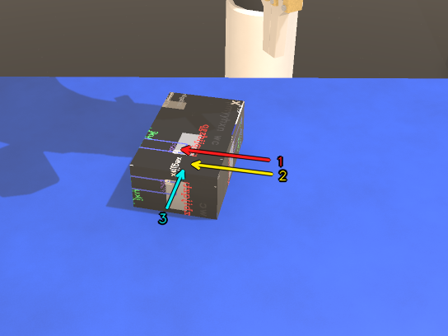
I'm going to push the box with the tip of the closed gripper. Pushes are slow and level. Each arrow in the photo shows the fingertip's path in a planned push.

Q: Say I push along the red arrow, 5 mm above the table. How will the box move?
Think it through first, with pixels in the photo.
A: The push goes from (268, 160) to (182, 149).
In the photo, it goes mostly left.
The center of mass is at (191, 151). Projected to the push's height, it's at (192, 166).
The push's line passes above the center of mass.
Pushing left, above the center of mass, turns it counterclockwise.
Answer: It slides, and turns counterclockwise by about 45° (seen from above).
